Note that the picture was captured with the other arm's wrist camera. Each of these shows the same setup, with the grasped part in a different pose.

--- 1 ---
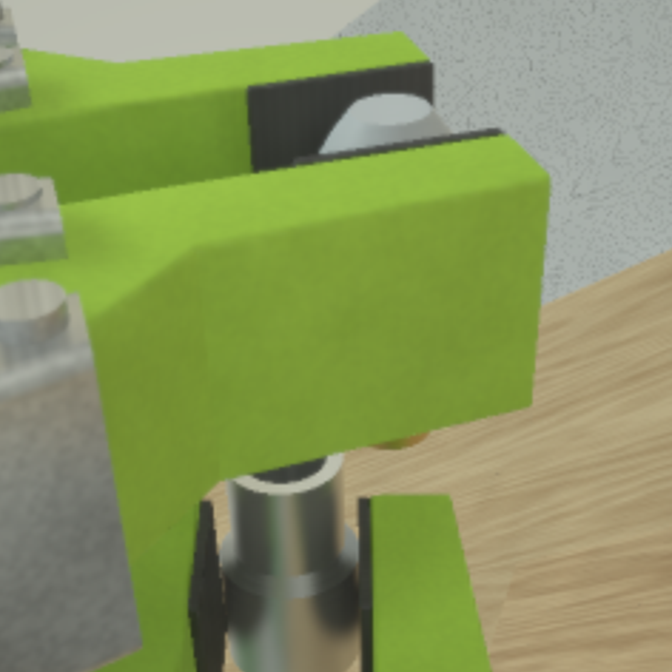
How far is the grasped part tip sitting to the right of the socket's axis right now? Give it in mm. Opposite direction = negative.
10.3
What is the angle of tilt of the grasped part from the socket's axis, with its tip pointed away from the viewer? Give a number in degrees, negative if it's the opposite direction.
0
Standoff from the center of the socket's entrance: 7.7 mm

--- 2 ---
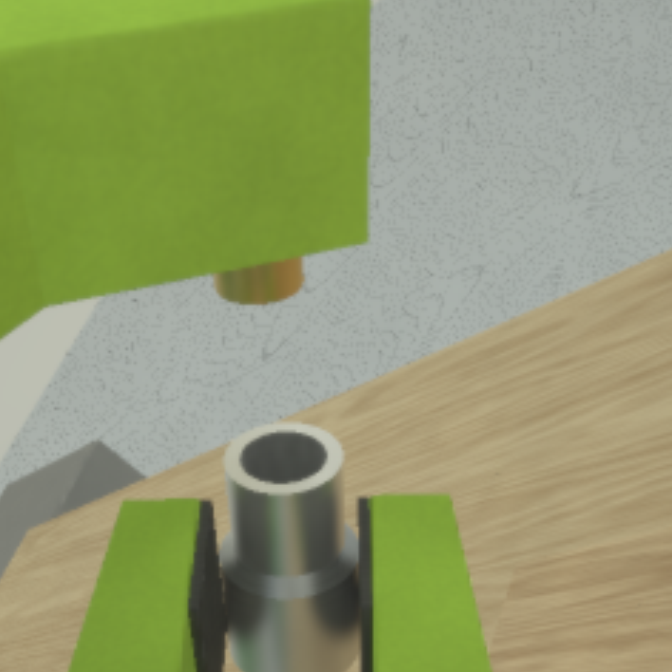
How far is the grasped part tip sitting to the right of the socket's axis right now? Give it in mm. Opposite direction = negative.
-1.2
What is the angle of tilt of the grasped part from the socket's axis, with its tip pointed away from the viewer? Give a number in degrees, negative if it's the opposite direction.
-4
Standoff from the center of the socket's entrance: 19.8 mm

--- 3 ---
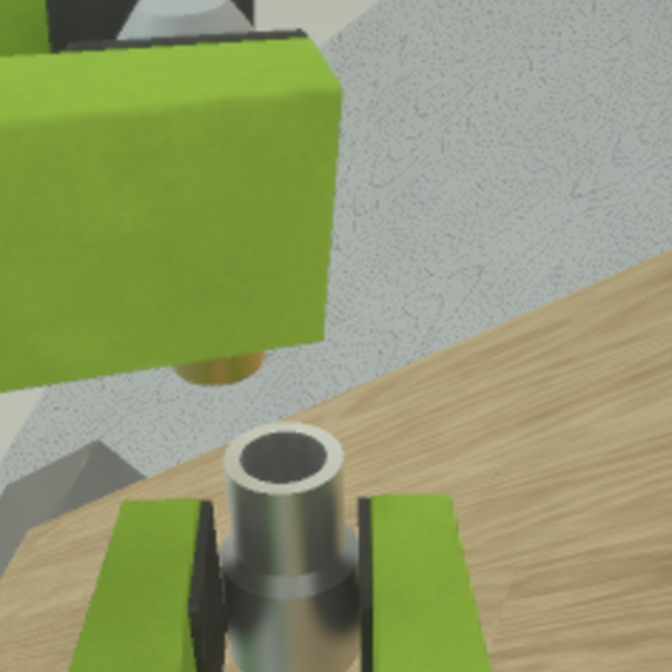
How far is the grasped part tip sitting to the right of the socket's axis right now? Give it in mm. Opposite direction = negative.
-5.3
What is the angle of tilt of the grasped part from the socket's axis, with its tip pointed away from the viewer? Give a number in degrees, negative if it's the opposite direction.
0
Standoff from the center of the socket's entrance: 17.7 mm

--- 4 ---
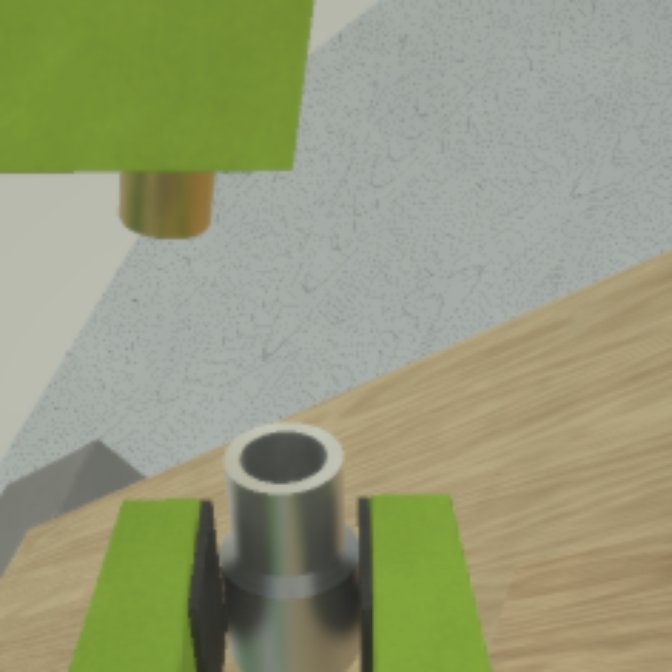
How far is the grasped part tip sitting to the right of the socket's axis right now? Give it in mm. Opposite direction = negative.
-9.1
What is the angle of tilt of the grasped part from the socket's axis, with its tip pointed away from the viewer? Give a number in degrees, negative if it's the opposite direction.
-2
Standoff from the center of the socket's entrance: 25.7 mm
